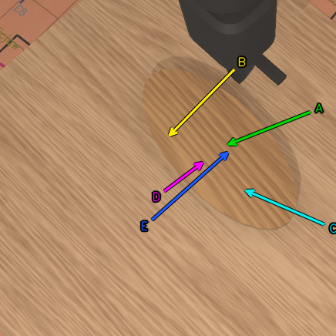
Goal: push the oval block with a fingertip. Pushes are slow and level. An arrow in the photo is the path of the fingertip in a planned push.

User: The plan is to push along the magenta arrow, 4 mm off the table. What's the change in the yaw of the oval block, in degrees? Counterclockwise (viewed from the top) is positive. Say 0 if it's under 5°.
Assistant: 0

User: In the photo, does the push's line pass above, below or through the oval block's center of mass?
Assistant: Through it

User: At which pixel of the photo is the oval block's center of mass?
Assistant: (218, 147)

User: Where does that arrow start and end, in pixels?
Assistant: From (164, 190) to (201, 163)
